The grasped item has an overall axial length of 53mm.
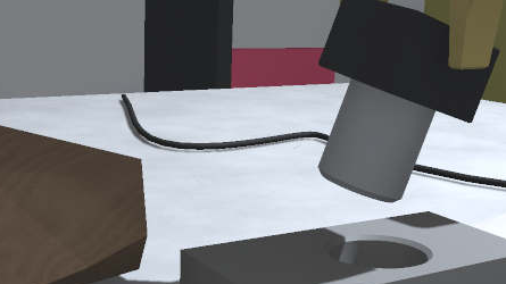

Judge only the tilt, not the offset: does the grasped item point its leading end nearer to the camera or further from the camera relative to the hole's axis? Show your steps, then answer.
If it were straight, the grasped item would be seen about 77° from end-on
It's seen about 83° from end-on
Its top leans 83 - 77 = 6° further from the camera, so its leading end points nearer to the camera
So: Nearer
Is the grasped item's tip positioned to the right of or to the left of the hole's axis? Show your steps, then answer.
Leading end at (357, 188), hole at (378, 250)
Gap along the axis ≈ 17.9 mm
Pushed straight in, it lands at (354, 246)
Its miss has a component of 24.5 px to the left
Scale that way ≈ 3.37 px/mm
Offset = 24.5 / 3.37 = 7.3 mm
So: Left
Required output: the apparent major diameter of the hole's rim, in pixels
99
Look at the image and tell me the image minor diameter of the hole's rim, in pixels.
30
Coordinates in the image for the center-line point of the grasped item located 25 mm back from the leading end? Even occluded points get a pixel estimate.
(388, 108)
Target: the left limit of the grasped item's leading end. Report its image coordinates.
(321, 174)
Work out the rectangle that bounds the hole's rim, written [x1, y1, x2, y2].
[328, 235, 428, 266]
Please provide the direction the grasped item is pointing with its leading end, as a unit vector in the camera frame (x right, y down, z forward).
[-0.36, 0.93, 0.08]
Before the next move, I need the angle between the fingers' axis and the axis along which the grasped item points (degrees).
18
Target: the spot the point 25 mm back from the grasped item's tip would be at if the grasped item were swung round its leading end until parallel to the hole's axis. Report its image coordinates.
(362, 104)
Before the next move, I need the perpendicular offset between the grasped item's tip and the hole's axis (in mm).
7.8
